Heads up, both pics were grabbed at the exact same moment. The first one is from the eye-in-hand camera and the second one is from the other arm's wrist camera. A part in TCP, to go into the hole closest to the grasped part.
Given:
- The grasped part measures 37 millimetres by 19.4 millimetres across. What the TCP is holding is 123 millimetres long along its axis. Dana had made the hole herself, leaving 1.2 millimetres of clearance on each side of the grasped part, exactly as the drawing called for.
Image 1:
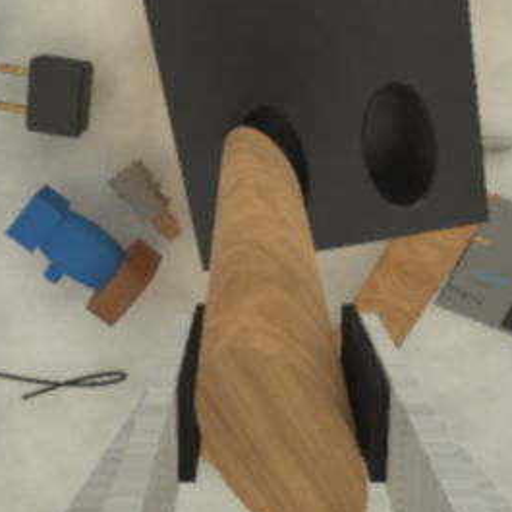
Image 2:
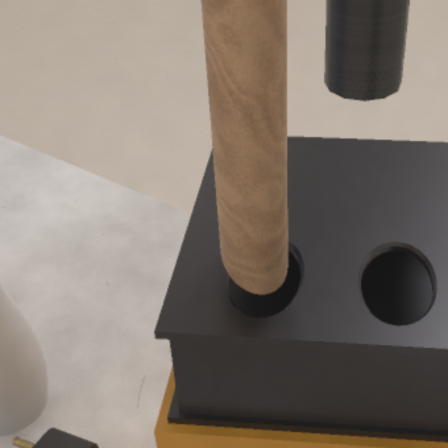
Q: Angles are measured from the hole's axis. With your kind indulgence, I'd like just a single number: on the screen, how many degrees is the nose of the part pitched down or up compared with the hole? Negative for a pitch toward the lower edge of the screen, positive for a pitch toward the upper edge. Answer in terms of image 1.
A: +2°
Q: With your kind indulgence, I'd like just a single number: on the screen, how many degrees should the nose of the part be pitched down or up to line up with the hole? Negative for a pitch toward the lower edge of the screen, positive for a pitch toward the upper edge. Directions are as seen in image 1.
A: -2°
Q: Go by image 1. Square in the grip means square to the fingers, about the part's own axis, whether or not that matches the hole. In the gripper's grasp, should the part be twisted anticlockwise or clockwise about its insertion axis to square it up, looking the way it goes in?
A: Clockwise
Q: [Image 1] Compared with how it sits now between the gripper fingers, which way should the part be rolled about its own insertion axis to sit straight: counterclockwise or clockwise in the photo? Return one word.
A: clockwise
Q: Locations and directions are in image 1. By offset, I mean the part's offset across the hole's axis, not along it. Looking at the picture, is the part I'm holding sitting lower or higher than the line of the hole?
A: lower
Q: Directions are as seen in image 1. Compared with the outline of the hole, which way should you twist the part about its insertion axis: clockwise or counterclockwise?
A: Twist it clockwise.
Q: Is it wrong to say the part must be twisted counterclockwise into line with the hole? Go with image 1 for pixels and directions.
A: Yes
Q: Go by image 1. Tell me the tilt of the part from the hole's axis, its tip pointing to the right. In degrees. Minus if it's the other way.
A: -1
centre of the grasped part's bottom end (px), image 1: [263, 181]
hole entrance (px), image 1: [273, 171]
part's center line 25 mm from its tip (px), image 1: [265, 209]
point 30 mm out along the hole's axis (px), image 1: [276, 199]
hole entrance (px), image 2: [265, 274]
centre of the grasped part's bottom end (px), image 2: [253, 254]
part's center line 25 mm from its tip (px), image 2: [250, 183]
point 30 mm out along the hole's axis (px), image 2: [263, 188]
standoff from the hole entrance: 7.7 mm
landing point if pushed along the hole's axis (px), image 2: [254, 275]
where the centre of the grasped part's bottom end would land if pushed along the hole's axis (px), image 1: [263, 175]
